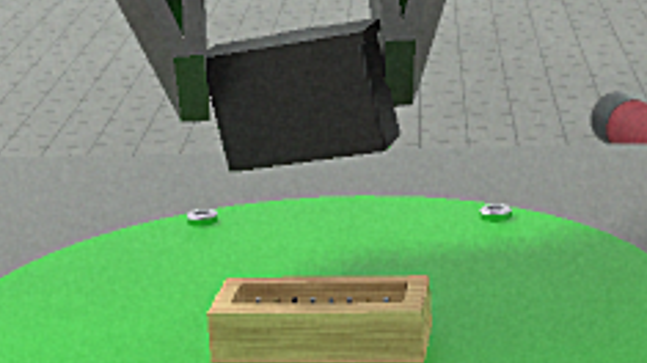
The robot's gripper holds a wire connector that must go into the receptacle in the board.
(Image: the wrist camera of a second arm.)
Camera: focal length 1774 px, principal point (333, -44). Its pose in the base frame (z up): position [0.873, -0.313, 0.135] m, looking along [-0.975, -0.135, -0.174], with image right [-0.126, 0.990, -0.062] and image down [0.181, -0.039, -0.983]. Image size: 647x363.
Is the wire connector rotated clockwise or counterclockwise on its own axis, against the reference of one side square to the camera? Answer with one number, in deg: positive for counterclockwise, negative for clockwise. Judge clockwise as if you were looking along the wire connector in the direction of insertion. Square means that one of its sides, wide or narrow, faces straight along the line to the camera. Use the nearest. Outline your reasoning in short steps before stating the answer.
Across its leading end, its midline runs from (237, 165) to (394, 143)
Square to the camera, that would run from (231, 175) to (398, 133)
So it's rolled about 24° clockwise
=> -24
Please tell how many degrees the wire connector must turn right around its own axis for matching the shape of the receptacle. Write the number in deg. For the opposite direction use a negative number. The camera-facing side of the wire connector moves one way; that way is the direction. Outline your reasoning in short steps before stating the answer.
Across its leading end, its midline runs from (237, 165) to (394, 143)
Matched to the receptacle, that would run from (232, 170) to (398, 138)
So it's rolled about 12° left
=> 12
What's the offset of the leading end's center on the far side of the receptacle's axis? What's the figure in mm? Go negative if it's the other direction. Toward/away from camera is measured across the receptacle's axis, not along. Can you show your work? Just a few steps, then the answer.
Leading end at (314, 154), receptacle at (320, 292)
Gap along the axis ≈ 23.6 mm
Pushed straight in, it lands at (324, 297)
Its miss has a component of 4.6 px to the near side
Scale that way ≈ 2.26 px/mm
Offset = 4.6 / 2.26 = 2.0 mm
=> -2.0
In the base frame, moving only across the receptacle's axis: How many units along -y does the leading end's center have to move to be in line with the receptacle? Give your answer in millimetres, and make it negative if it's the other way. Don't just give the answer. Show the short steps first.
Move right ≈ -0.7 mm, along [-0.16, 0.99, 0.00]
Move to the far side ≈ 2.0 mm, along [-0.99, -0.16, 0.00]
y: -0.7 × 0.99 + 2.0 × -0.16 = -1.0 mm
=> 1.0
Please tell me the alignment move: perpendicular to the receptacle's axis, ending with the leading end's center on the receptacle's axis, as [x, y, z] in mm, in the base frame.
[-1.9, -1.0, 0.0]
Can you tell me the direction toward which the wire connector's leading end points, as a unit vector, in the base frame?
[0.01, 0.17, -0.98]
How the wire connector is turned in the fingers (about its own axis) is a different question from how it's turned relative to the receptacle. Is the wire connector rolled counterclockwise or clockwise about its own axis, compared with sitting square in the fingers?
Clockwise
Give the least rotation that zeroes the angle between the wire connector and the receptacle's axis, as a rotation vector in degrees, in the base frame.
[-10, 0, 0]
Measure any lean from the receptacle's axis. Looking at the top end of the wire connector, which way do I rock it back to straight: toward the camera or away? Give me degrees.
Toward the camera, 2°
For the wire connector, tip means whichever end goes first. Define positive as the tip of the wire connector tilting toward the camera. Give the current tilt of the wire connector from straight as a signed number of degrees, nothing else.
2
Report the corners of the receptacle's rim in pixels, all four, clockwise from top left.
(240, 283), (408, 281), (403, 302), (229, 304)
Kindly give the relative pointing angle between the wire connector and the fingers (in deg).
51°
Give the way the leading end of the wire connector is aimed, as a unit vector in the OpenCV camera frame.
[0.23, 0.96, 0.14]
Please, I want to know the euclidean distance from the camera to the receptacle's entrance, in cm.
28.9 cm
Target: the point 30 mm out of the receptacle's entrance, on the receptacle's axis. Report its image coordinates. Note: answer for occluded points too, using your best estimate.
(307, 111)
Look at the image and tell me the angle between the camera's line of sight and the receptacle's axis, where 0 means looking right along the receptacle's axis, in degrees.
69°
